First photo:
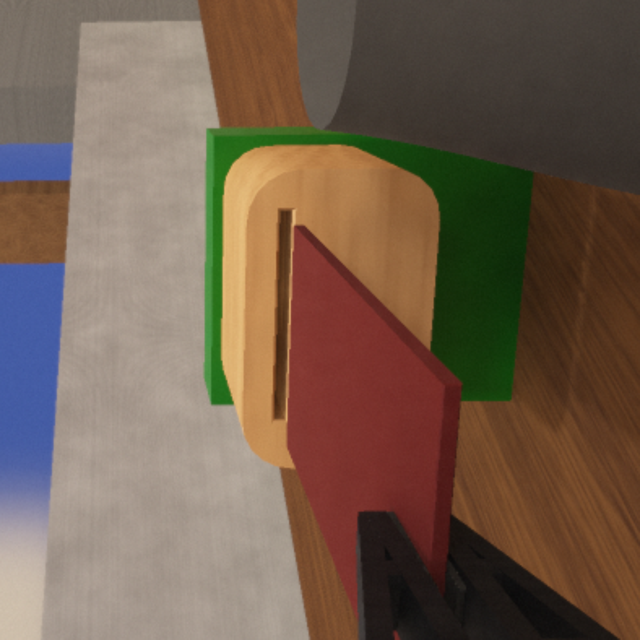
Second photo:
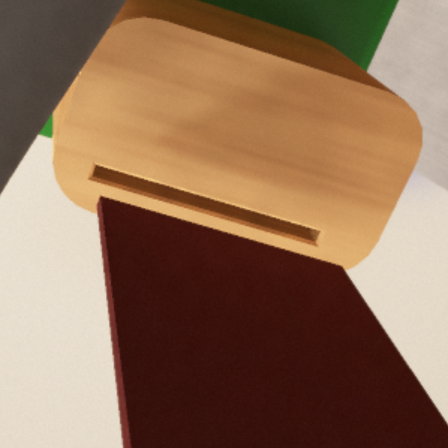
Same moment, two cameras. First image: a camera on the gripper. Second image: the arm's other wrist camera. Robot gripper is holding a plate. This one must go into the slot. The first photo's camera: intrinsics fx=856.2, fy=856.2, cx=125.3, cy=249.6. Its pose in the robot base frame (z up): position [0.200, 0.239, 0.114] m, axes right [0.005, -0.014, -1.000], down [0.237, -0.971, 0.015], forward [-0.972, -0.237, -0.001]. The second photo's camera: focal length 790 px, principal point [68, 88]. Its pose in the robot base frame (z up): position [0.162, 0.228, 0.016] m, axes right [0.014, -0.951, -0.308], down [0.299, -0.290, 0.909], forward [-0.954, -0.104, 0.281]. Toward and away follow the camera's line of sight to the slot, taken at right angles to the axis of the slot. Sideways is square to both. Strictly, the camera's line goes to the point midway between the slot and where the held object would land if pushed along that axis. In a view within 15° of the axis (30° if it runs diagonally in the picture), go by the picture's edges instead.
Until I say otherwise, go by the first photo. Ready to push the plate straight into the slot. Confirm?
Yes. It's lined up and straight, so push it straight in.
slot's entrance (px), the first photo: [283, 319]
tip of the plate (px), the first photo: [294, 338]
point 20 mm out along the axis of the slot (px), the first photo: [300, 348]
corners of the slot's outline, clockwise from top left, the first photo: [280, 211], [292, 211], [286, 420], [274, 420]
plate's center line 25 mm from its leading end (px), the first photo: [320, 382]
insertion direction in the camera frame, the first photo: [0.00, -0.24, 0.97]
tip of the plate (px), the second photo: [220, 235]
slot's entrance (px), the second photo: [208, 205]
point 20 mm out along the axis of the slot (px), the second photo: [227, 251]
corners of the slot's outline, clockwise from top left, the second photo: [95, 165], [321, 232], [316, 243], [91, 177]
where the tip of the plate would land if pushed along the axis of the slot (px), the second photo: [208, 205]
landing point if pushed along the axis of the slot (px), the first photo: [283, 319]
